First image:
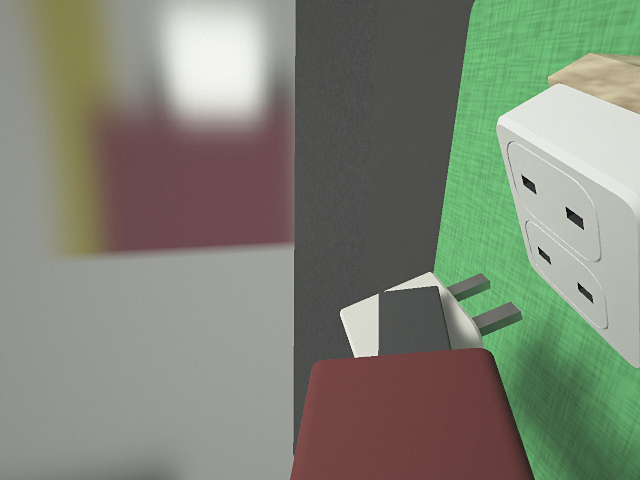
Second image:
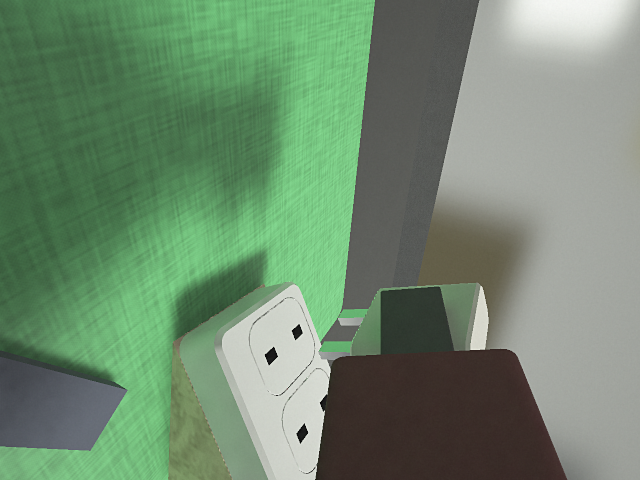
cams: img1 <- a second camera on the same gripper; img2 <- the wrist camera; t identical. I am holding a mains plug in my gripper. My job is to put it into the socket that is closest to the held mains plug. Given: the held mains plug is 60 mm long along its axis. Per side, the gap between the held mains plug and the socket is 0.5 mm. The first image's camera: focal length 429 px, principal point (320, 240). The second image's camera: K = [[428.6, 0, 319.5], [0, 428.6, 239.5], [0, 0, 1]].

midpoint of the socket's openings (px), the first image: (563, 273)
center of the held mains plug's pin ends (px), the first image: (501, 294)
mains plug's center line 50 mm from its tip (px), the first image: (380, 345)
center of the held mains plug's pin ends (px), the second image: (331, 333)
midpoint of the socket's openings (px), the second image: (285, 343)
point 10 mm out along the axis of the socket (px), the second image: (303, 340)
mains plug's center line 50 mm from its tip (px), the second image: (450, 332)
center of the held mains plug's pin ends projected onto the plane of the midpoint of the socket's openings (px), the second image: (290, 339)
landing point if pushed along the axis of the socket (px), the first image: (555, 265)

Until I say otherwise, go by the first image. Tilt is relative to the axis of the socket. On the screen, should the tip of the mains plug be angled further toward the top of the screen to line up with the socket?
Yes

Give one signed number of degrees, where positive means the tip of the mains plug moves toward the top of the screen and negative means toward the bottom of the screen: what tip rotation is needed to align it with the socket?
4.9

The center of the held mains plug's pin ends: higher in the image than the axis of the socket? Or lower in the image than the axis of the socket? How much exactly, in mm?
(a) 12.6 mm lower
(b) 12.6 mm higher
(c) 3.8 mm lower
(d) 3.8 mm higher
d

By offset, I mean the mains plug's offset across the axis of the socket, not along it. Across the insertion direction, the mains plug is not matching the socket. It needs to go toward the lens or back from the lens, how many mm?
Toward the lens, 2.3 mm.

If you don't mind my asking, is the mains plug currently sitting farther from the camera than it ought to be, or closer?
farther

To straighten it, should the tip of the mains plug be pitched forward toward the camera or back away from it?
The tip should be pitched forward toward the camera.

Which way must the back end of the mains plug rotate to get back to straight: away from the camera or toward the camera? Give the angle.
Away from the camera, 6.2°

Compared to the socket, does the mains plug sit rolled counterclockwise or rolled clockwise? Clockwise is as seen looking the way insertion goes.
counterclockwise

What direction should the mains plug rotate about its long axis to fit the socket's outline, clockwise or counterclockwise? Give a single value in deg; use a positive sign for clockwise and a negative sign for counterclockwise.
11.6

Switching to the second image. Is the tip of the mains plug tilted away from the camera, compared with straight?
No

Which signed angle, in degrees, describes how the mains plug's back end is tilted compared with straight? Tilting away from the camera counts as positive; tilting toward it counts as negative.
+3.5°
